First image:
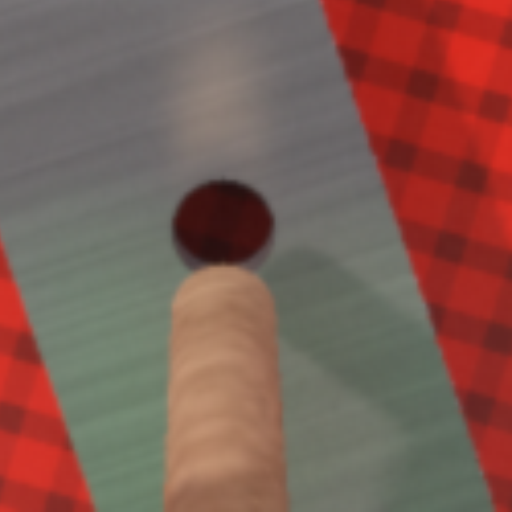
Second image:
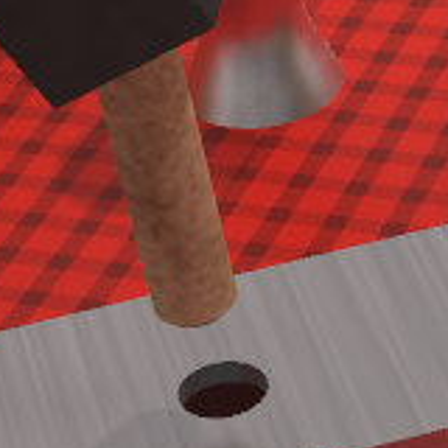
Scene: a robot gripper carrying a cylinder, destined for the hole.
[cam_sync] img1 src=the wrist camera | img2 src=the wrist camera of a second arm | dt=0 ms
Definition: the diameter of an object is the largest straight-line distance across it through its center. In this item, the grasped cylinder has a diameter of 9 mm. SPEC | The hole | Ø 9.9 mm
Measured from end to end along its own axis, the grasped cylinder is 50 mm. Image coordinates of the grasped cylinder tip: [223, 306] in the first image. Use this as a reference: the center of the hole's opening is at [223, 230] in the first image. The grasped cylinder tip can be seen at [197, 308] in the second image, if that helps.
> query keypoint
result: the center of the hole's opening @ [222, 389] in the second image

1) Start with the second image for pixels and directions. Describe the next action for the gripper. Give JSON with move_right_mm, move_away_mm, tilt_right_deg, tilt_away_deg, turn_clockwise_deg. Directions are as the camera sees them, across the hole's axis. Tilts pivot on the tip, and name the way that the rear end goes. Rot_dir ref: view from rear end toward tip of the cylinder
{"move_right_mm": 1.3, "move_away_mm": -0.3, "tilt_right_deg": 4, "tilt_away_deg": -1, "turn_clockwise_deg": 0}
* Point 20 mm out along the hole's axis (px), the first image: [225, 351]
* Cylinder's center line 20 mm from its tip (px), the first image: [225, 469]
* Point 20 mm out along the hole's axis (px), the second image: [198, 238]
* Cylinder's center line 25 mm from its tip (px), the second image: [148, 110]
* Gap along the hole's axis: 10.9 mm
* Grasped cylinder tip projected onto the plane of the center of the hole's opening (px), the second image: [211, 389]
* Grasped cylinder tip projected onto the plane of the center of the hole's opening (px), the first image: [222, 244]
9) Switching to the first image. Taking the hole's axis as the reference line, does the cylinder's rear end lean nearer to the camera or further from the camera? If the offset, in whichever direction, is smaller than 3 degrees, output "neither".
Further
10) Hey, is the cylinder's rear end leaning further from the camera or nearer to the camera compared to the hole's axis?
Further
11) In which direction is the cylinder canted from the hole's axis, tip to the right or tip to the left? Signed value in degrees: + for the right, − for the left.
0
